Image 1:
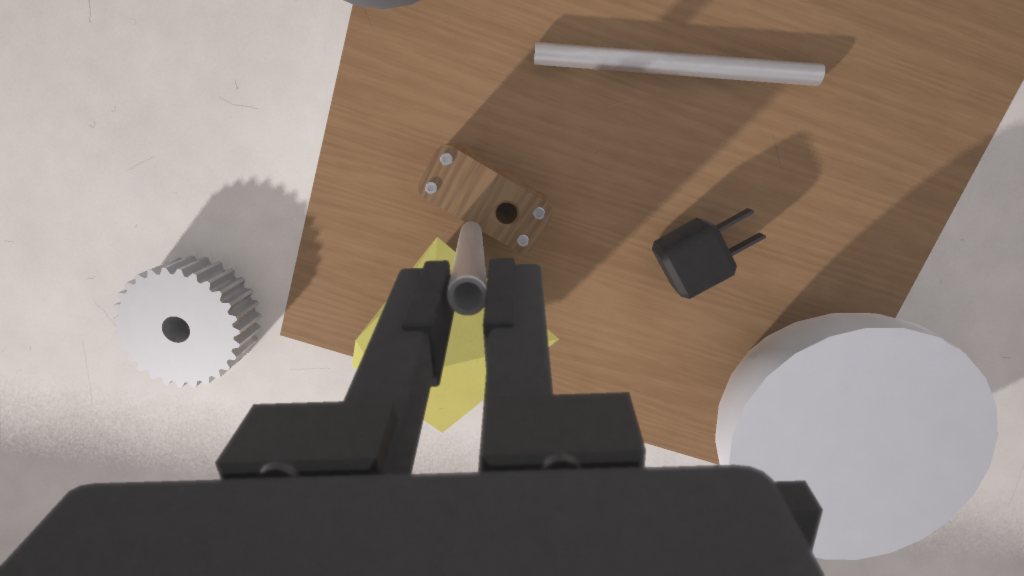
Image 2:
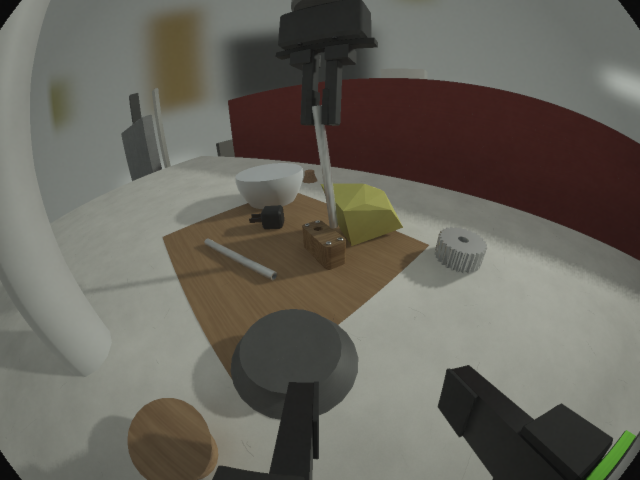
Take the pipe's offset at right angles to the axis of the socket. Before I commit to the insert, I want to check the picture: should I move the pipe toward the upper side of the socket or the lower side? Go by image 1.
Move it toward the upper side in the picture.
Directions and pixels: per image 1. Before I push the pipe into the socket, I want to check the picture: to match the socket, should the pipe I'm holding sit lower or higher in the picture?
higher
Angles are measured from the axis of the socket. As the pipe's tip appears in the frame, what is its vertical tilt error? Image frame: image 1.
Tip tilted down
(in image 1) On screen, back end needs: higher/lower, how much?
Lower, 4°
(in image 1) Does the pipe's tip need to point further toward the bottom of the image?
No
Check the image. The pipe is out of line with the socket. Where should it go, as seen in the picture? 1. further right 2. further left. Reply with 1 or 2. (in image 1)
1
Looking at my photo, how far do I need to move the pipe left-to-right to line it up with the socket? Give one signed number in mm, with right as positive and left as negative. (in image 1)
+14.8 mm
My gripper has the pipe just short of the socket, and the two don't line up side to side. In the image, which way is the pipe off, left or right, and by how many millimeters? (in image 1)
Left, 14.8 mm
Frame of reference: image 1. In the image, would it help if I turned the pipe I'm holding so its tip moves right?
Yes
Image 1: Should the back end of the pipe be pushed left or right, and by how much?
Left, 4°
